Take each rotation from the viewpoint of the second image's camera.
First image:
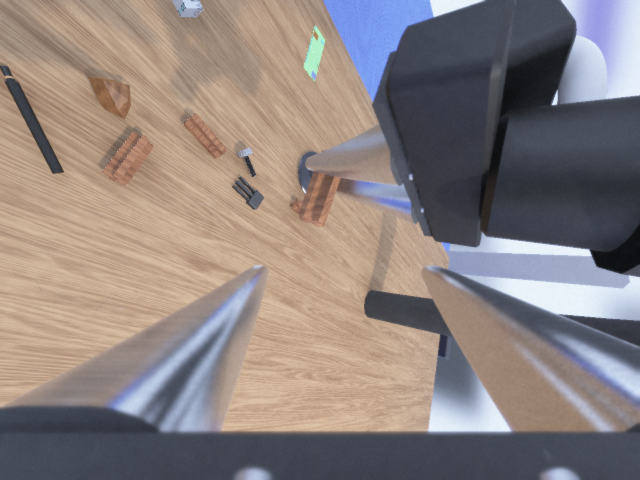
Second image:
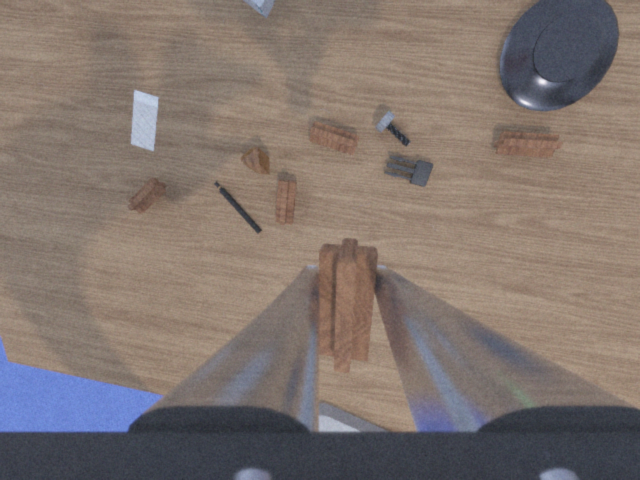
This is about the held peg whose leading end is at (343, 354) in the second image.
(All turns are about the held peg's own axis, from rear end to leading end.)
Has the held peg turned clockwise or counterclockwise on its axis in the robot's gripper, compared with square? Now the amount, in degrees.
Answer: 9.9° clockwise
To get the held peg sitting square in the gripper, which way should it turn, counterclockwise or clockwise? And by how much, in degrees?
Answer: 9.9° counterclockwise
